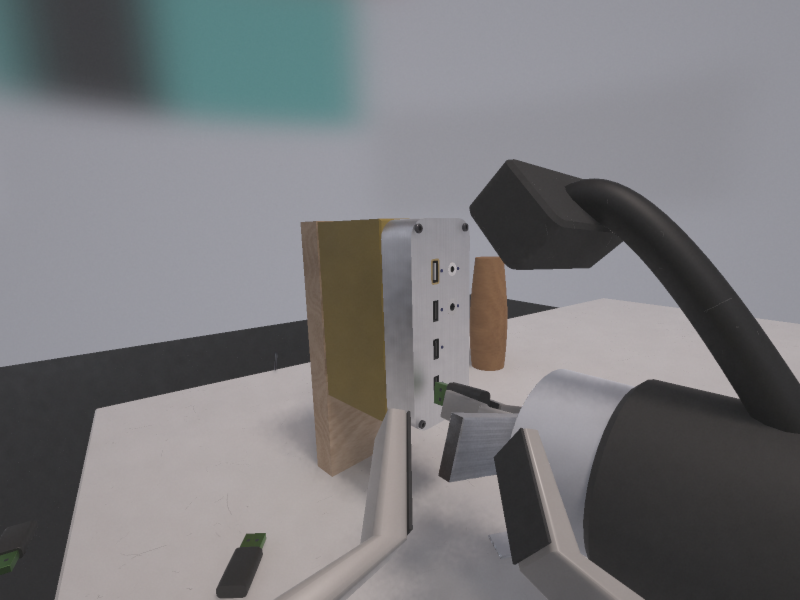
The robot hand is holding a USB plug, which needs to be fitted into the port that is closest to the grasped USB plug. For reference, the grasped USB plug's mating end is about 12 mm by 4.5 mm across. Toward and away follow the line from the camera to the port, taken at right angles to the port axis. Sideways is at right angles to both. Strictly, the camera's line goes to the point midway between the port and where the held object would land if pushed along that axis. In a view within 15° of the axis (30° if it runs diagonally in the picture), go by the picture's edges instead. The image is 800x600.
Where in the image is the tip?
[437, 392]
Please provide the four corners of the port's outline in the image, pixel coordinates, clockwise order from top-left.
[433, 377], [439, 374], [439, 394], [433, 396]
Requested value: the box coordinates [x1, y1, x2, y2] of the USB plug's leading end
[433, 381, 440, 403]
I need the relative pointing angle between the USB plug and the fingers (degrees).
9
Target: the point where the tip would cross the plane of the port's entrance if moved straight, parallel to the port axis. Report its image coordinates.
[428, 389]
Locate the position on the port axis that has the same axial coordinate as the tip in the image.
[445, 388]
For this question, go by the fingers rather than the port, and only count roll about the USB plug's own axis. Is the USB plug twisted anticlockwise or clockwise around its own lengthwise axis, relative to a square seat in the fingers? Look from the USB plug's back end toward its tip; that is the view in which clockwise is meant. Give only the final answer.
Anticlockwise
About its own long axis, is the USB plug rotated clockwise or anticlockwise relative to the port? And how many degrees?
12 degrees clockwise
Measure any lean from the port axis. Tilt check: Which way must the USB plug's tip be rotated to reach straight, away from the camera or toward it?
The tip must be rotated 13° toward the camera.
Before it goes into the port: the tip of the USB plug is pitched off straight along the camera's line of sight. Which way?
Away from the lens
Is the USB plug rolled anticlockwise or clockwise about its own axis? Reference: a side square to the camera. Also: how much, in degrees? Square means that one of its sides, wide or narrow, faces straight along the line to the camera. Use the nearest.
16 degrees anticlockwise
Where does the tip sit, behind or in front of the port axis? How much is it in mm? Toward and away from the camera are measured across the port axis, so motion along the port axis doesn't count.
6 mm in front
